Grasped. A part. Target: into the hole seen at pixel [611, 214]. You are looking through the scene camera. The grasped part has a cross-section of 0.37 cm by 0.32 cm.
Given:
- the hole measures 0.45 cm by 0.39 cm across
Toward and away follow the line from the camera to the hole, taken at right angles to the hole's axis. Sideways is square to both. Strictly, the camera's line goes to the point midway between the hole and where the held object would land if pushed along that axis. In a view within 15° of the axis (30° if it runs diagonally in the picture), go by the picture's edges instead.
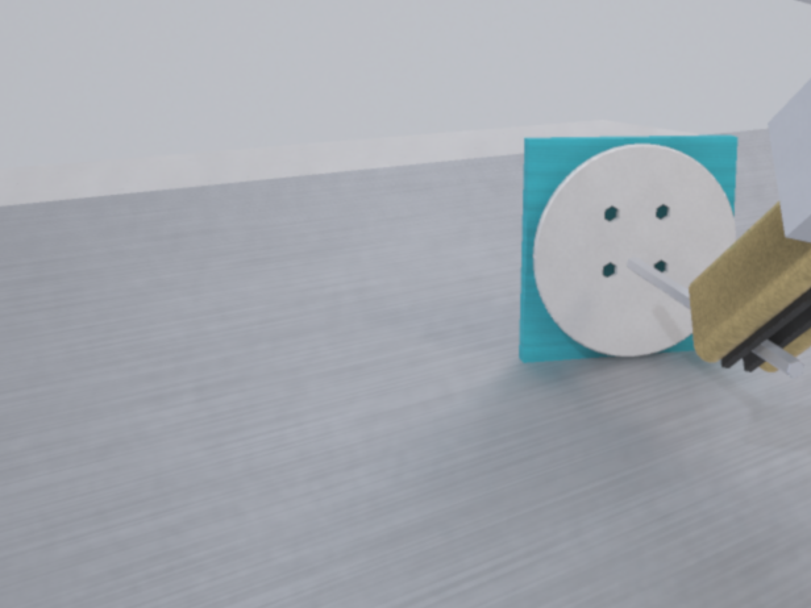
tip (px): [633, 263]
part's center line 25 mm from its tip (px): [674, 289]
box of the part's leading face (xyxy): [626, 256, 639, 270]
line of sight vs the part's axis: 26°
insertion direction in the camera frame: [-0.29, -0.12, 0.95]
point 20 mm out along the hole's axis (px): [641, 231]
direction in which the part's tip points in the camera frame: [-0.29, -0.12, 0.95]
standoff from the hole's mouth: 10.1 mm
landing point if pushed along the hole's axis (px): [618, 253]
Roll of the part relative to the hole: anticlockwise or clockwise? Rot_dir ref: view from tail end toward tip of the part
clockwise
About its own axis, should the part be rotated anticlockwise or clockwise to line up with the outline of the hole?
anticlockwise
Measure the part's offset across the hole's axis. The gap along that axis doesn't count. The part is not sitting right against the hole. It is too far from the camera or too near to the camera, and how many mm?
Too far from the camera, by 7.0 mm.
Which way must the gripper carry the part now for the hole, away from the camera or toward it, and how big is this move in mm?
Toward the camera, 7.0 mm.
